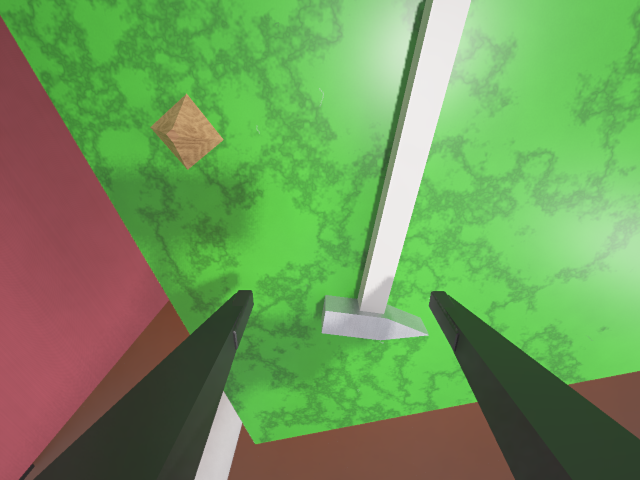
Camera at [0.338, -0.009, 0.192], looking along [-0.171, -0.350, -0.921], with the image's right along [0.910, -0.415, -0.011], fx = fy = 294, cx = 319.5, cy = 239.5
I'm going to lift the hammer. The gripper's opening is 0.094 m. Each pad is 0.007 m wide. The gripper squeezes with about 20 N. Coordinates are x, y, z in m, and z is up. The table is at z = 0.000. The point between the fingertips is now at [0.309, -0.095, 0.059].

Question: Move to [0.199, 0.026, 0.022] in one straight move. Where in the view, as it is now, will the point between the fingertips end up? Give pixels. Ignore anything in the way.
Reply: [77, 164]

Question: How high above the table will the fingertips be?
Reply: 0.022 m

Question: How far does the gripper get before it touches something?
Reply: All the way
